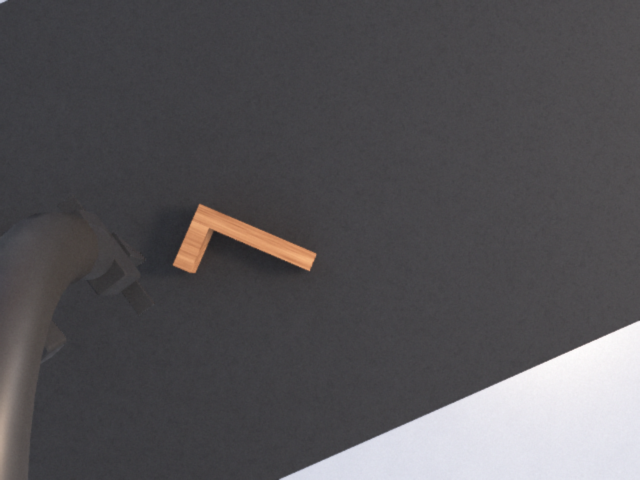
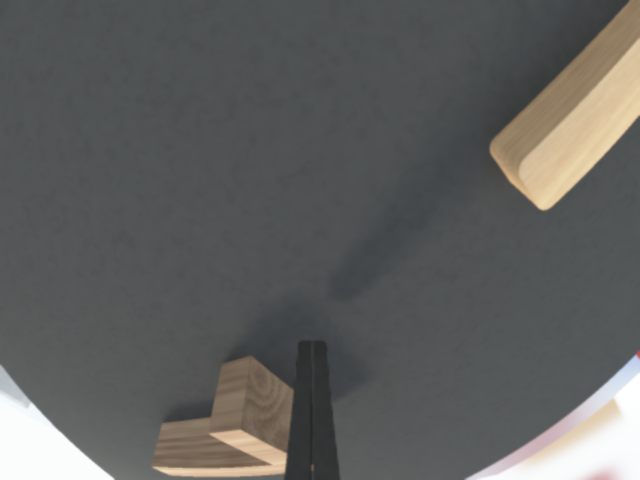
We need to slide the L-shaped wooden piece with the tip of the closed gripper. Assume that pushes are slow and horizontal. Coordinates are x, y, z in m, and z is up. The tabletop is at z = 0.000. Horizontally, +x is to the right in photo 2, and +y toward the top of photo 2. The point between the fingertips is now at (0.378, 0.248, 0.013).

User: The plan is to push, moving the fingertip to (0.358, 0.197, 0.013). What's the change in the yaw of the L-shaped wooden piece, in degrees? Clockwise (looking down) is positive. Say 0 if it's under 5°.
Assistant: 0

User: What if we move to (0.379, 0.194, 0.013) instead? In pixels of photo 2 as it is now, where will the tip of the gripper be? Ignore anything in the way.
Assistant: (317, 413)
